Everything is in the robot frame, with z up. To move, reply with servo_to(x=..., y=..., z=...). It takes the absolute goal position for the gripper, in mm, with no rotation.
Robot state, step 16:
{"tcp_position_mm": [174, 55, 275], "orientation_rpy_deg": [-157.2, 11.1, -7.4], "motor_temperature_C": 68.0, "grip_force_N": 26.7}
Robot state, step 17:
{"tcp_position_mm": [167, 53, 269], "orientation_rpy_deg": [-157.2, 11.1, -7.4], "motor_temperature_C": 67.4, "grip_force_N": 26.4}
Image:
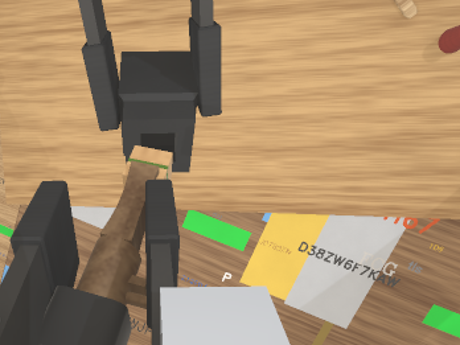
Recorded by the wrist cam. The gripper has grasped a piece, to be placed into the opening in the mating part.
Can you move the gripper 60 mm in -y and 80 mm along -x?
servo_to(x=87, y=-7, z=269)
